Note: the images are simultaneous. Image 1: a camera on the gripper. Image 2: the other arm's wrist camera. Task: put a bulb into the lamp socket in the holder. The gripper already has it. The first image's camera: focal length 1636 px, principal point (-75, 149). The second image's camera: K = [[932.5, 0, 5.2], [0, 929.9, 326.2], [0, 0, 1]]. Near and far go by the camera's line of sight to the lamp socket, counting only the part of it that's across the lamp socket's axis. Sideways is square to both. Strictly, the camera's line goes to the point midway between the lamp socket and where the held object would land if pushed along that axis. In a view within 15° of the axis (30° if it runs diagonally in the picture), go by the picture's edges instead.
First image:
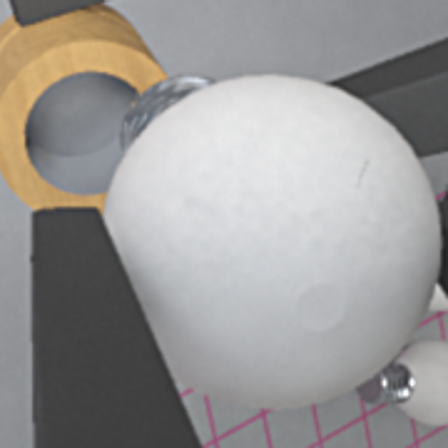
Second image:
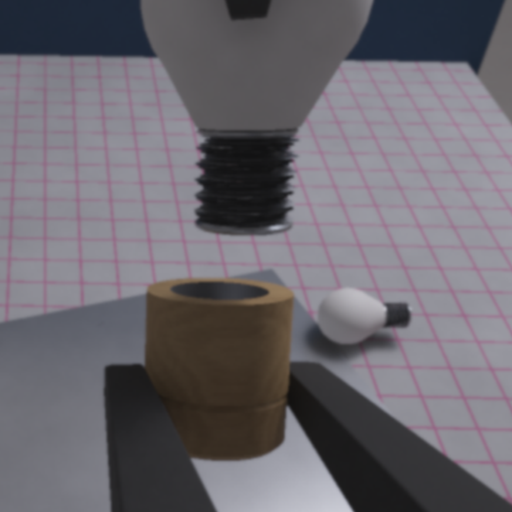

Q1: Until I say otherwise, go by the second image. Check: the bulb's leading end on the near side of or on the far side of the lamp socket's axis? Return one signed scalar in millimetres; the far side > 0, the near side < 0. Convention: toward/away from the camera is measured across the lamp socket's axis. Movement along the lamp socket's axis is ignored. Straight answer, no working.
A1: -8.5
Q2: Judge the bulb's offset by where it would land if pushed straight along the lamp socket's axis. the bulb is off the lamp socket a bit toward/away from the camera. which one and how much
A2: toward, 8.5 mm
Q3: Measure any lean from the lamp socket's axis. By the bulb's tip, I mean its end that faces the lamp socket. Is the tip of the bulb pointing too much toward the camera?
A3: No
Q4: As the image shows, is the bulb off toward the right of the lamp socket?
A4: Yes
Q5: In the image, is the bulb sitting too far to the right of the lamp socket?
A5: Yes
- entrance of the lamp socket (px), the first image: (89, 134)
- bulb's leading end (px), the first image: (181, 134)
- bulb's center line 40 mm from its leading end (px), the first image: (297, 278)
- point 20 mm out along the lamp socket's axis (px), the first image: (115, 192)
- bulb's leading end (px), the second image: (242, 227)
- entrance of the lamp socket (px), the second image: (219, 290)
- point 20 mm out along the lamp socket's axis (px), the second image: (225, 157)
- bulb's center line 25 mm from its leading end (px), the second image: (251, 42)
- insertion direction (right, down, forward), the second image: [0.01, 0.97, 0.23]
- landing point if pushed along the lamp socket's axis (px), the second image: (238, 302)
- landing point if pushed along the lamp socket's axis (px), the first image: (163, 106)
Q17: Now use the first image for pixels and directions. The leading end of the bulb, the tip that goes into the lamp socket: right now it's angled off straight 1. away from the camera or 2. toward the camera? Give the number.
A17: 2
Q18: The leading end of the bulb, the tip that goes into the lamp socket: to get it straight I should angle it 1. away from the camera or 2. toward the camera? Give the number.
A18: 1
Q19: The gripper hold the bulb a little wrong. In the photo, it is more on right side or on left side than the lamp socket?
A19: Right side
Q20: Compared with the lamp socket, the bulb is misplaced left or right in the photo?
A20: Right
